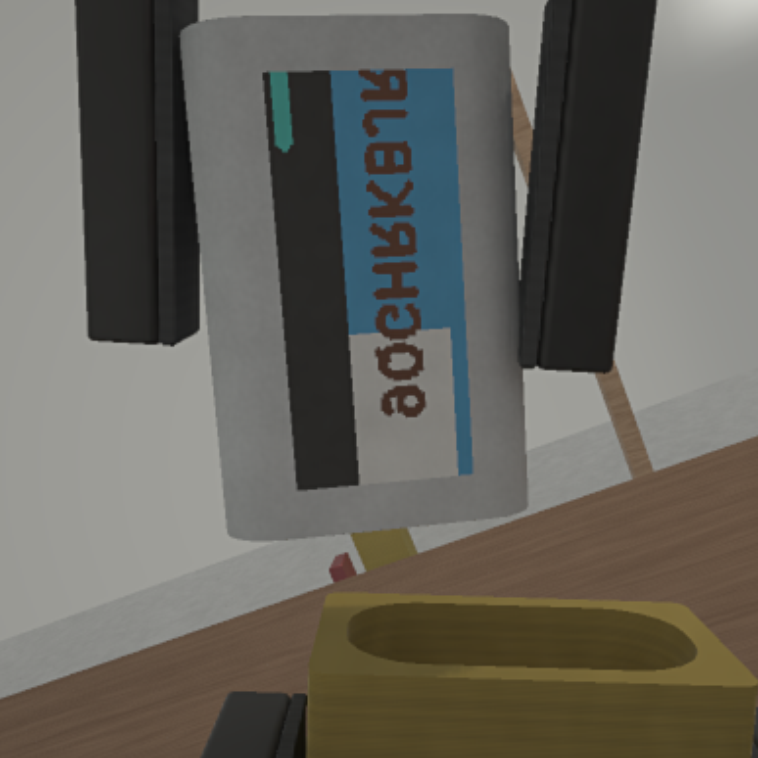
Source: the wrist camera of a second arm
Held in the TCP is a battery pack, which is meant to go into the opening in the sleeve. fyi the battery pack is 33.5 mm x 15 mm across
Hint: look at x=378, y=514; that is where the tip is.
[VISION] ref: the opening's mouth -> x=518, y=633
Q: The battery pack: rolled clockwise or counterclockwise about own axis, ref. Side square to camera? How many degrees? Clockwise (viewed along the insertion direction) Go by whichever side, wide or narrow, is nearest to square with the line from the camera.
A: counterclockwise, 8°
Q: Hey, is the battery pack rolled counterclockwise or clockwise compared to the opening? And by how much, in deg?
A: counterclockwise, 10°
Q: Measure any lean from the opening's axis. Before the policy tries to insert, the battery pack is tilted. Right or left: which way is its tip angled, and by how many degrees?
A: Right, 5 degrees
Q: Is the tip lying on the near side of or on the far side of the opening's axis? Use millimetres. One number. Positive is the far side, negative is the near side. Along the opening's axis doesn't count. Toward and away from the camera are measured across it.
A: 0.9
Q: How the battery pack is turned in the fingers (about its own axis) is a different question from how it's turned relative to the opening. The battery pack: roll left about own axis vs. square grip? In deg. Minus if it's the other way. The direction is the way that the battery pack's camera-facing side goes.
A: -13
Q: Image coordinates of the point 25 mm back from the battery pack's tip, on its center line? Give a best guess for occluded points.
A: x=362, y=288
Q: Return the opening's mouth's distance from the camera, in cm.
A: 10.6 cm
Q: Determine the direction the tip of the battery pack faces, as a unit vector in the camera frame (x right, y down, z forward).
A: [0.06, 0.98, 0.16]
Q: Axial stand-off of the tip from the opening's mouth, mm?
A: 12.7 mm
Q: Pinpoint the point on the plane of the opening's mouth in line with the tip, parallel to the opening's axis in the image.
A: x=375, y=623
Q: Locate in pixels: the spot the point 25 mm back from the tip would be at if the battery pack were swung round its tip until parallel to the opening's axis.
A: x=384, y=288
